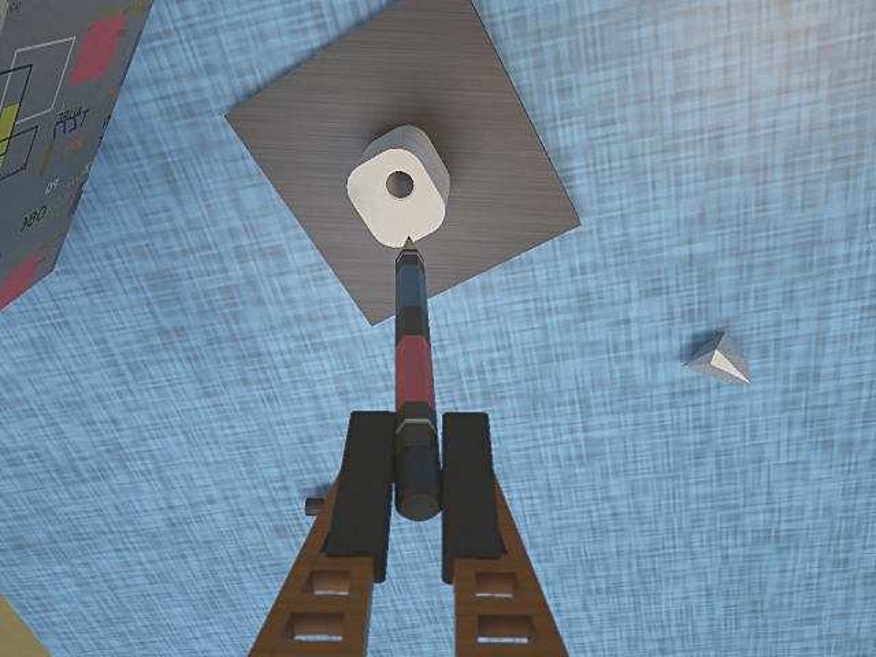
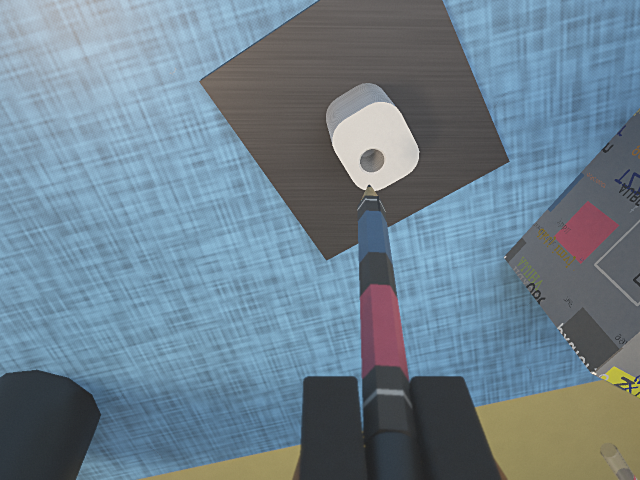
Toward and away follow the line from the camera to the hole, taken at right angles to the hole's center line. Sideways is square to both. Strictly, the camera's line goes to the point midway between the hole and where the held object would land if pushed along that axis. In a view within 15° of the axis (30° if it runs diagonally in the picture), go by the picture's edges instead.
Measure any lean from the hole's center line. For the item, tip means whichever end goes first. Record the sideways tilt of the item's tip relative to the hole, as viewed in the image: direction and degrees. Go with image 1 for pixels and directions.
Left, 7°
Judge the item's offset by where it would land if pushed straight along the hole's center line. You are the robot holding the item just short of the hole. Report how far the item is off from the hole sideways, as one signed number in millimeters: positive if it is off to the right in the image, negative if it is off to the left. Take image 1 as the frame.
+8.9 mm
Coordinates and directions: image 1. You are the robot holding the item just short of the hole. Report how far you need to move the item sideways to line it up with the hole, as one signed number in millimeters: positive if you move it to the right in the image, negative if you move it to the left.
-8.9 mm
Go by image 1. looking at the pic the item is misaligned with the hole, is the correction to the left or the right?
to the left
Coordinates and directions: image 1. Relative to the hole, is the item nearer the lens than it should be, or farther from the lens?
Farther
